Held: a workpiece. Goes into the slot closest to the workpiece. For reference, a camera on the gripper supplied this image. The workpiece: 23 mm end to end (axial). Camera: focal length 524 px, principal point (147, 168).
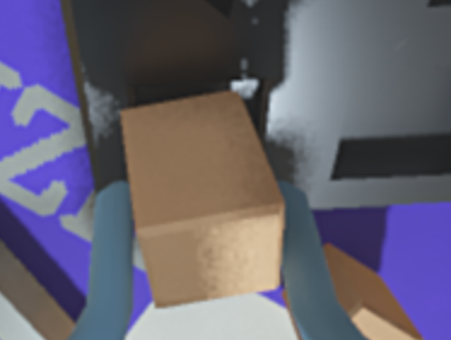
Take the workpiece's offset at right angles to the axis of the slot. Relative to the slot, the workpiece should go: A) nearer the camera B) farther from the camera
B
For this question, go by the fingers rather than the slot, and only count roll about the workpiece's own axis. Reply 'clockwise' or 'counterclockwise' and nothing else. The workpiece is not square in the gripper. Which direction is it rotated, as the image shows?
counterclockwise
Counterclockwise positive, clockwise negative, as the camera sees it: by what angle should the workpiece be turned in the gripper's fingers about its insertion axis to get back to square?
-8.3°
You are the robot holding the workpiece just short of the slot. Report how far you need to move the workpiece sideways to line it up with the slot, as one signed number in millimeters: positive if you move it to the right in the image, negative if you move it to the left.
+2.4 mm
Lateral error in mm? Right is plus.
-2.4 mm
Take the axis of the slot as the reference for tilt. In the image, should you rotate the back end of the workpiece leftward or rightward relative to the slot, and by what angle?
Leftward, 6.2°
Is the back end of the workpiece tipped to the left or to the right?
right
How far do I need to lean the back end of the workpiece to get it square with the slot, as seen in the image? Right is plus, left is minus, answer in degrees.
-6.2°
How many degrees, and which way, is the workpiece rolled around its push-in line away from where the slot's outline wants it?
4.4° counterclockwise.
